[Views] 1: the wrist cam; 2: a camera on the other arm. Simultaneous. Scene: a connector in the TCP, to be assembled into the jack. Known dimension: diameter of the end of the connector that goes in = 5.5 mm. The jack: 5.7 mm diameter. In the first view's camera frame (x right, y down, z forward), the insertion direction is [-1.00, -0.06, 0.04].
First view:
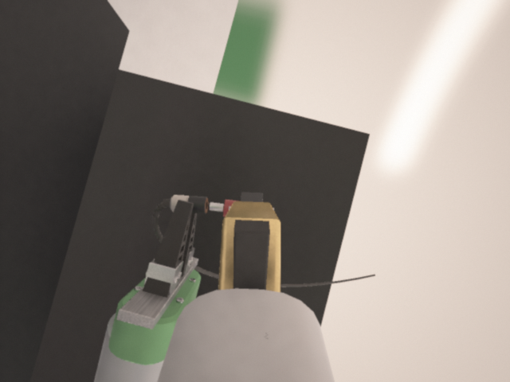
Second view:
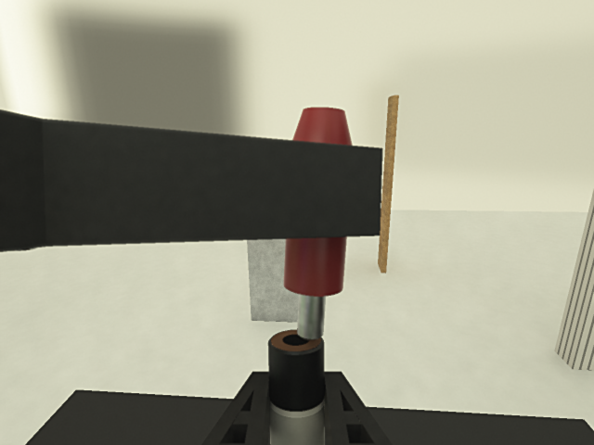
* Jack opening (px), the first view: (206,205)
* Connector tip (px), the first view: (208,206)
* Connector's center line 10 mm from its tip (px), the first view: (223,207)
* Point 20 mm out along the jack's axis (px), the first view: (235,207)
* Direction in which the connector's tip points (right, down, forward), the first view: [-0.99, -0.12, -0.03]
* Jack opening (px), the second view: (296,339)
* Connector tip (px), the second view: (310,336)
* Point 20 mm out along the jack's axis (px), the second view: (294,245)
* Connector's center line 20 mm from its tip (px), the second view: (315,242)
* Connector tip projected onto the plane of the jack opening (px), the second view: (310,341)
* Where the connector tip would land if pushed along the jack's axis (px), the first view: (207,206)

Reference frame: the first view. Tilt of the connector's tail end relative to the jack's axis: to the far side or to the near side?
Far side

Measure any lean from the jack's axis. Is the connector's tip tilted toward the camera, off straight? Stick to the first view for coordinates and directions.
Yes.

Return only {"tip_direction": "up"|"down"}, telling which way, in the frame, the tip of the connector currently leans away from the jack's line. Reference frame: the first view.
{"tip_direction": "up"}

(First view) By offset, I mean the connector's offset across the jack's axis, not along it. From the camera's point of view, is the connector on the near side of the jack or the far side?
The far side.

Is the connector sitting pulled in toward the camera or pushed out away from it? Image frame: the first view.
Pushed out away from the camera, 3.0 mm.

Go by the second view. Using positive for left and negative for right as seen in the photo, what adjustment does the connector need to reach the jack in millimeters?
+2.9 mm

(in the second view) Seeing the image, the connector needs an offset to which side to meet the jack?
The left
